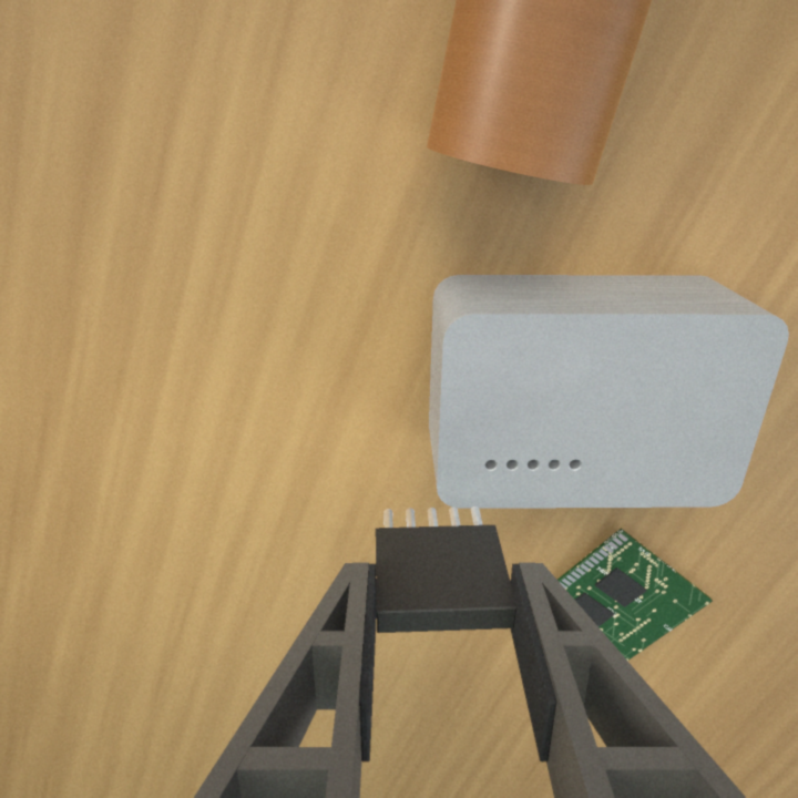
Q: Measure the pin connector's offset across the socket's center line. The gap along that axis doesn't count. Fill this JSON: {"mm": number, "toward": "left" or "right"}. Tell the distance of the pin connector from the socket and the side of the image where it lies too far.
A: {"mm": 25.8, "toward": "left"}
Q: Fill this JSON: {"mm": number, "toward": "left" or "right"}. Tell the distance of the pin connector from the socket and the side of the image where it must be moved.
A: {"mm": 25.8, "toward": "right"}
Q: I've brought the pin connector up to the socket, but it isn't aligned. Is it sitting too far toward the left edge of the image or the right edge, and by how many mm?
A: The left edge, 25.8 mm
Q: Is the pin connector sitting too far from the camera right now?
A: Yes
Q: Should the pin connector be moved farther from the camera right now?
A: No
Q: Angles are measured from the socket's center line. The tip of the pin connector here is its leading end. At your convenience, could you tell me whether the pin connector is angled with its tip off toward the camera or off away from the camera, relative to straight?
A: Toward
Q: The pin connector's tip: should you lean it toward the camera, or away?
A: away
